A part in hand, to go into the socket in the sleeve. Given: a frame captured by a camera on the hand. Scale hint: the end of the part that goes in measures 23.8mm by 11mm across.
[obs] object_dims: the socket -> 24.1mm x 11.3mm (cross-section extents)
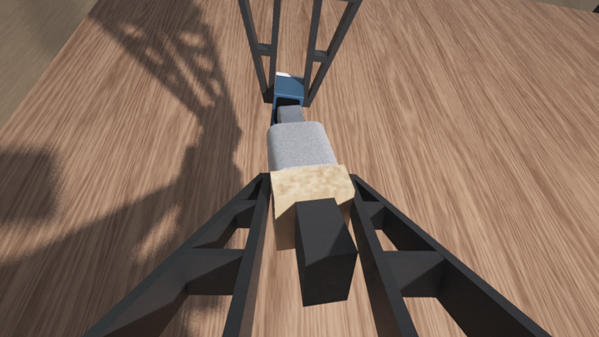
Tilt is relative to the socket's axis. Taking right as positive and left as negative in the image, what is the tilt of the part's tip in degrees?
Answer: -10°
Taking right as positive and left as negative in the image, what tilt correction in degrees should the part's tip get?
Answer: 10°
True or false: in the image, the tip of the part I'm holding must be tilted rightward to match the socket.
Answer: True
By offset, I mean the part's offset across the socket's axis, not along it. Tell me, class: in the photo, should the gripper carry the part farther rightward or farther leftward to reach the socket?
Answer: It should carry it farther leftward.
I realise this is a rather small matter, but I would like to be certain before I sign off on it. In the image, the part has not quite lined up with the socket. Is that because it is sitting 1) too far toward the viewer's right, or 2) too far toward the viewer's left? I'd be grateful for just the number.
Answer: 1
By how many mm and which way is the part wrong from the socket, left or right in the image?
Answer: 1.9 mm right
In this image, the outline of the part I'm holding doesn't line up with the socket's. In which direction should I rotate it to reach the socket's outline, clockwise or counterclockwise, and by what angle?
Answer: Clockwise, 8°.
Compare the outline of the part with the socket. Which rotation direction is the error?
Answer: Counterclockwise
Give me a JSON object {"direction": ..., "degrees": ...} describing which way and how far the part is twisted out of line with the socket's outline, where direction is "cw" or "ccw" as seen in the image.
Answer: {"direction": "ccw", "degrees": 8}
